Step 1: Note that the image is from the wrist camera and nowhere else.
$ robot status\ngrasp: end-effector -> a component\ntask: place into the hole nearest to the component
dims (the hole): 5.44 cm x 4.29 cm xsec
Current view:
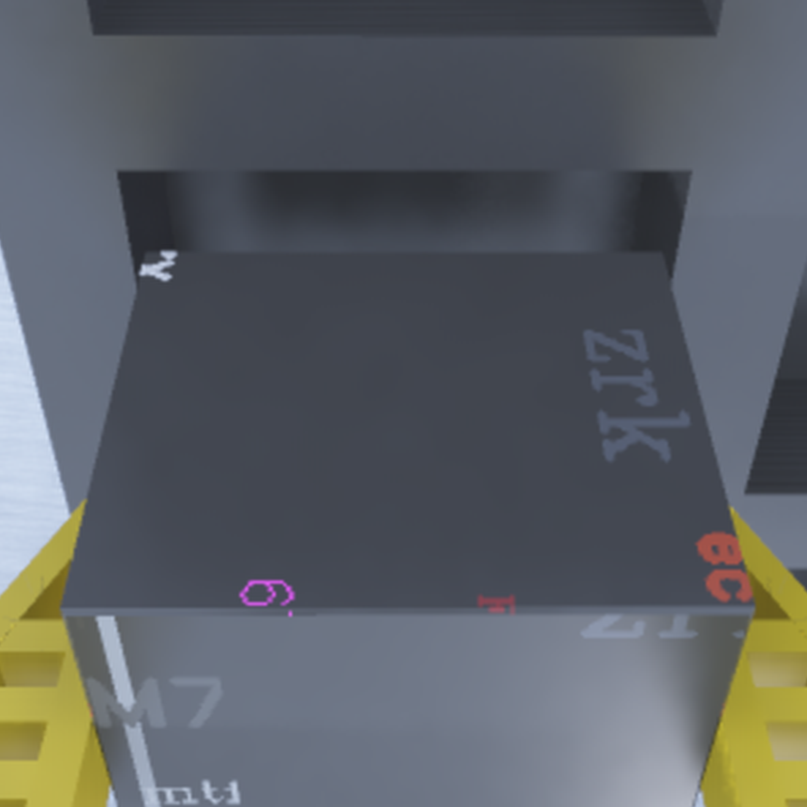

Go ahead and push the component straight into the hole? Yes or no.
Yes. It's lined up and straight, so guide it straight in.
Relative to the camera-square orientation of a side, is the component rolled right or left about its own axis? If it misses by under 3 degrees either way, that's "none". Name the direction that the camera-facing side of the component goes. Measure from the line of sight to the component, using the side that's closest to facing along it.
none
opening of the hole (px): (403, 350)
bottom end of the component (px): (403, 400)
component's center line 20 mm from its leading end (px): (405, 540)
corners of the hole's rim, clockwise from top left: (116, 169), (692, 171), (633, 494), (172, 494)
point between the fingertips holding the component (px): (405, 519)
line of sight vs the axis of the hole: 38 degrees
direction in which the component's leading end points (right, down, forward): [-0.01, -0.71, 0.71]
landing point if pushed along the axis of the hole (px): (403, 360)
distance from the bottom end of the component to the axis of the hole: 1.3 mm
